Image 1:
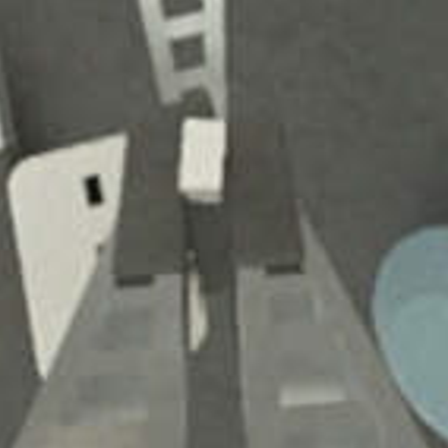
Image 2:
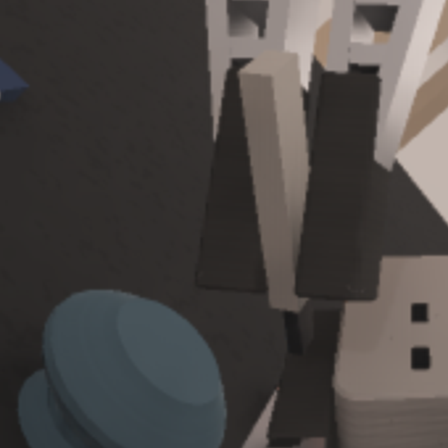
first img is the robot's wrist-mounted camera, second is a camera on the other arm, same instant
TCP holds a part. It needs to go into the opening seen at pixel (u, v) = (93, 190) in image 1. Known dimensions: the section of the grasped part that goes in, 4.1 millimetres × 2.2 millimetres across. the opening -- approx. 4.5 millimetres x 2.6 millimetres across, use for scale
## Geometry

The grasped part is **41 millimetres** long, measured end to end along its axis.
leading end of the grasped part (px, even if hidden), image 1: [208, 179]
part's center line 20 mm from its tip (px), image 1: [205, 169]
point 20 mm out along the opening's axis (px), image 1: [73, 189]
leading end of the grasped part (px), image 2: [301, 344]
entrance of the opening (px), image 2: [420, 358]
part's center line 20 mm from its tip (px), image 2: [287, 222]
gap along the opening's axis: 0.8 mm
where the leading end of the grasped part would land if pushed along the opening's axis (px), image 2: [301, 348]
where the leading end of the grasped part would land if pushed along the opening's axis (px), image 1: [208, 179]
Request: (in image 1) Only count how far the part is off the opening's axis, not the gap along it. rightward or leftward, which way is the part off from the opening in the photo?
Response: rightward
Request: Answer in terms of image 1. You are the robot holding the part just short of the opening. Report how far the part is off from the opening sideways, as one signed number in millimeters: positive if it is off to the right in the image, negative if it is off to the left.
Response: +16.2 mm
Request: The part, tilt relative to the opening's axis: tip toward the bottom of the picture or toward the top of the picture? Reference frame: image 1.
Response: down
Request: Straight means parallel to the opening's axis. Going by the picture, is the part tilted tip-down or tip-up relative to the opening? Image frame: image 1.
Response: tip-down
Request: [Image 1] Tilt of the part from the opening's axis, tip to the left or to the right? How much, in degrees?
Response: 1° right
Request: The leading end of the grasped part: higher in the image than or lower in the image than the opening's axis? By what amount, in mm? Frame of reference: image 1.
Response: 1.5 mm higher
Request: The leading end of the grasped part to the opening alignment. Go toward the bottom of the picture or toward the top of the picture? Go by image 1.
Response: down
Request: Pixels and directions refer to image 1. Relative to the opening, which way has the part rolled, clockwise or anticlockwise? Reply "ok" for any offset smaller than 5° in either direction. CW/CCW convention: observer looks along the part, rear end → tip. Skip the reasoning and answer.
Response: clockwise
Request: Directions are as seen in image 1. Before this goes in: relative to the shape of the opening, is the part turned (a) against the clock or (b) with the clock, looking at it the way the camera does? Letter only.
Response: b
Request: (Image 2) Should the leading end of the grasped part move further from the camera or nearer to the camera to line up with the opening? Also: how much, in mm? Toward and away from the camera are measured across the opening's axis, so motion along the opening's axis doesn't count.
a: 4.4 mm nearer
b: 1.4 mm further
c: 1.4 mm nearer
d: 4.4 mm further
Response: a
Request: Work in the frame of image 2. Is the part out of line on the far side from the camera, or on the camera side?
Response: On the far side from the camera, 4.4 mm.
